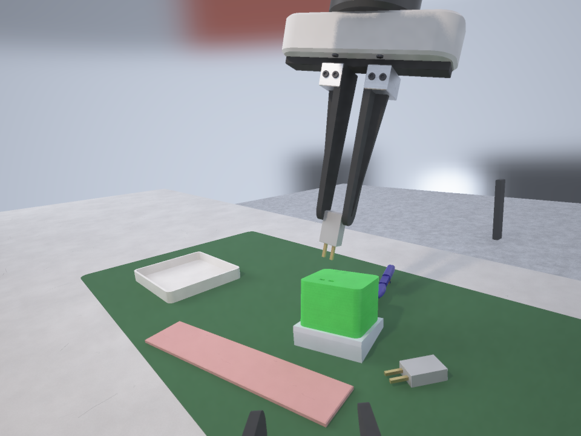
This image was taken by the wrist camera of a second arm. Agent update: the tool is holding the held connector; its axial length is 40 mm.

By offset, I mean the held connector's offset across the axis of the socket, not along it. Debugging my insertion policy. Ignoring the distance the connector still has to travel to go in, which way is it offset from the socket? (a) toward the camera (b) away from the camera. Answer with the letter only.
b

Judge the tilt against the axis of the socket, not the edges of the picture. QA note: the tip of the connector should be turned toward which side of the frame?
Right

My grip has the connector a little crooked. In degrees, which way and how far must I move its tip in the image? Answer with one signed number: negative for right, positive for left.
-9.1°

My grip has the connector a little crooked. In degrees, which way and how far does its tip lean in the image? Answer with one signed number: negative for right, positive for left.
9.1°
